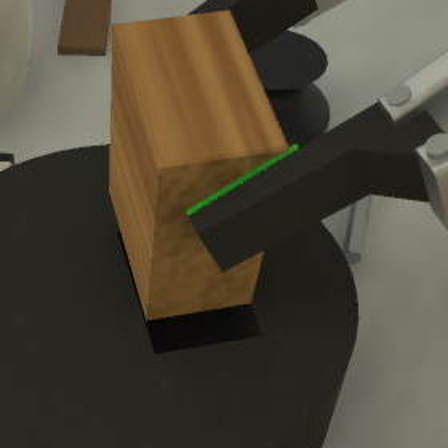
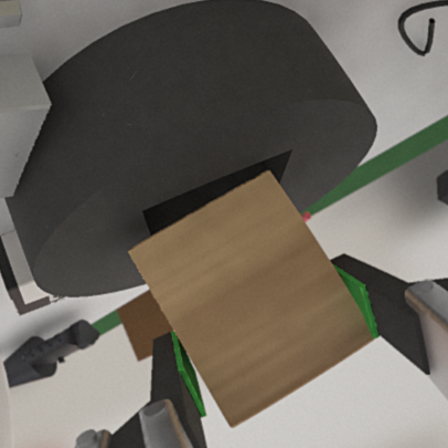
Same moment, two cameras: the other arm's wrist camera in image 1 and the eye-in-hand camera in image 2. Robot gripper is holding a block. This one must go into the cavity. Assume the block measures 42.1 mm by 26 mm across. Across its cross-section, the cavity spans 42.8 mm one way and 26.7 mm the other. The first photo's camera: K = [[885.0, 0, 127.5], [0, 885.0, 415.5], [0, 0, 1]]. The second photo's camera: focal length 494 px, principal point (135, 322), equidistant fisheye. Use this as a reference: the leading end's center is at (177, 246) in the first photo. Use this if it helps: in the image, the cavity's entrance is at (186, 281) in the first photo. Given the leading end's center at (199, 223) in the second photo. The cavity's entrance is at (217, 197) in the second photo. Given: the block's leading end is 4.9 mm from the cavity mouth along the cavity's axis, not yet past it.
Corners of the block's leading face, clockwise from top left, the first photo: (111, 193), (203, 180), (247, 303), (147, 319)
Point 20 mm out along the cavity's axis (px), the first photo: (191, 220)
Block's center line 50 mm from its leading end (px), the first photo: (197, 84)
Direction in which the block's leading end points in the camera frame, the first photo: [-0.03, 0.49, 0.87]
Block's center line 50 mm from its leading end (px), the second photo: (295, 382)
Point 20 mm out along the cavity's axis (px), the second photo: (249, 260)
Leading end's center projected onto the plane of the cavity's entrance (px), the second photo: (192, 208)
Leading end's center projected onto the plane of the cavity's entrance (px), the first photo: (176, 260)

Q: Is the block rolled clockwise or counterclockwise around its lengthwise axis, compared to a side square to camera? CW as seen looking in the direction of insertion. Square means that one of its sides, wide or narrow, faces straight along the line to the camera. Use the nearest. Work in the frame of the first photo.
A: Counterclockwise

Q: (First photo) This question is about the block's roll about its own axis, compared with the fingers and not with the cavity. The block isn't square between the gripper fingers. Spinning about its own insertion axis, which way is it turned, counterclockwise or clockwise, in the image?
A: clockwise

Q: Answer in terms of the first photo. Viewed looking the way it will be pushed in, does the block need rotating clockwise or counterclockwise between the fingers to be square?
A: counterclockwise

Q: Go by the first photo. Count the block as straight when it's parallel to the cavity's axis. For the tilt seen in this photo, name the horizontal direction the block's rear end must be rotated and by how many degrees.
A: Left, 2°

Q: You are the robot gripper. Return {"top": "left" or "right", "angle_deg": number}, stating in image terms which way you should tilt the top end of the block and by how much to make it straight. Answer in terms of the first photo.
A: {"top": "left", "angle_deg": 2}

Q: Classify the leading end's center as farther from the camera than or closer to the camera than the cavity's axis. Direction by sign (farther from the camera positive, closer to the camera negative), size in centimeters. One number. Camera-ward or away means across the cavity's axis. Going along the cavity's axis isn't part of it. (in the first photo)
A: +0.73

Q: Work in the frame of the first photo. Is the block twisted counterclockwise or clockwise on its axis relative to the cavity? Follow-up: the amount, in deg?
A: 0 degrees

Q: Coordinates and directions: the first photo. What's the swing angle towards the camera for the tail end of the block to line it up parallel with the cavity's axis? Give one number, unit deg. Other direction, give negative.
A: -6
